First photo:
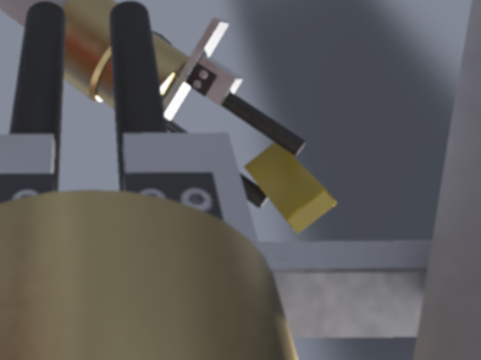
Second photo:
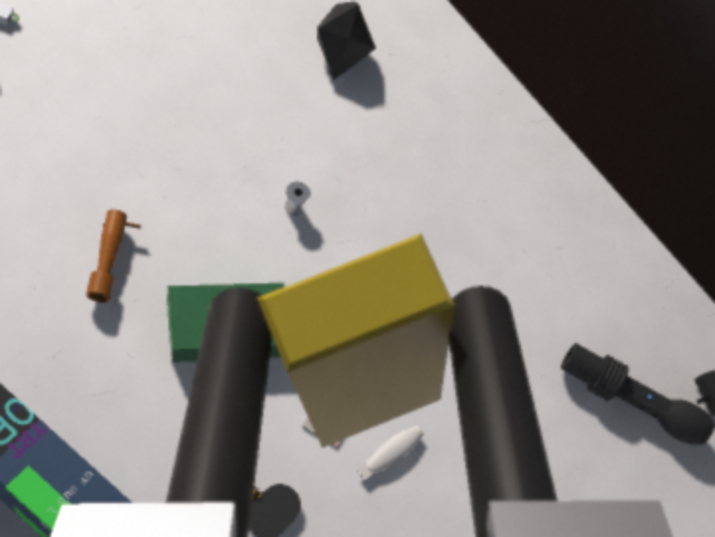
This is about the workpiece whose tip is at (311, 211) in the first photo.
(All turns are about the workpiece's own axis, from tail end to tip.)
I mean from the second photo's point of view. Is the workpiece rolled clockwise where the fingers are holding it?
No

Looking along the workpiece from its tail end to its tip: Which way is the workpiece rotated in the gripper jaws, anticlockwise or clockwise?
Anticlockwise

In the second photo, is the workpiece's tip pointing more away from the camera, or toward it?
Away

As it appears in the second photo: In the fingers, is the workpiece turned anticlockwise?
Yes
